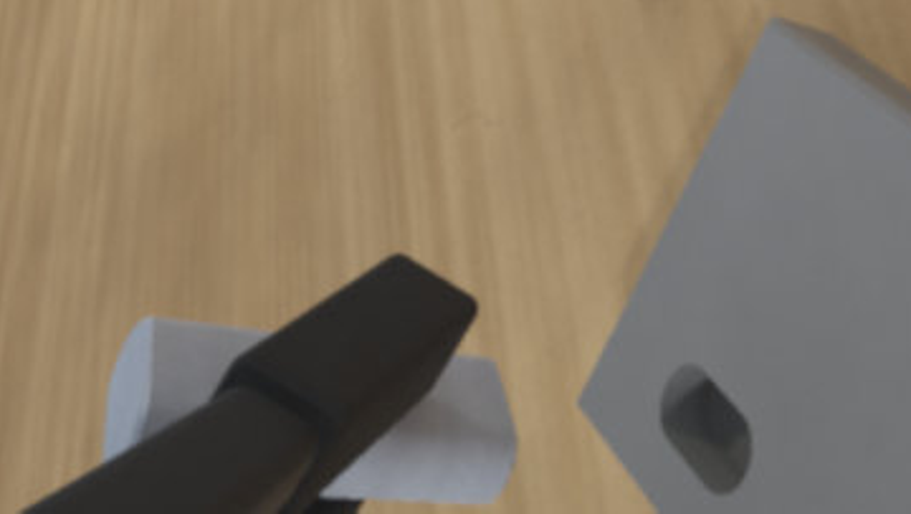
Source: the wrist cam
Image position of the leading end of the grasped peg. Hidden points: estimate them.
[490, 428]
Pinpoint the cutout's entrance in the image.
[704, 427]
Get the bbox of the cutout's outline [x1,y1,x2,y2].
[659, 363, 752, 495]
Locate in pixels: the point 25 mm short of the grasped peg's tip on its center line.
[172, 401]
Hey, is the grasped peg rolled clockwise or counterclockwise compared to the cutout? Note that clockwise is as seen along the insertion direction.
Clockwise
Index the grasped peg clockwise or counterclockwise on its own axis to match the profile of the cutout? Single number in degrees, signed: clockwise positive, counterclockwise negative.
-6
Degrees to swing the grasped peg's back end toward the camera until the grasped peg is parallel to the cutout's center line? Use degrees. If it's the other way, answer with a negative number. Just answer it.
9
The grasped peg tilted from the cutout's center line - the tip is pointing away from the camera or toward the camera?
Toward
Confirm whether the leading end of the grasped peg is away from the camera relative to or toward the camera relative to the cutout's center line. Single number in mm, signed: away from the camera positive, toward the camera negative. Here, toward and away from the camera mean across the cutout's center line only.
1.6
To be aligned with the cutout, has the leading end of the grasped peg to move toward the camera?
Yes
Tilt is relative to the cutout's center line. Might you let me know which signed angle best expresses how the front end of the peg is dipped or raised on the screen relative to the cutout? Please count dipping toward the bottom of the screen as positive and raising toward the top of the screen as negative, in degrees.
+5°
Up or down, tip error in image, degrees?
Down 5°
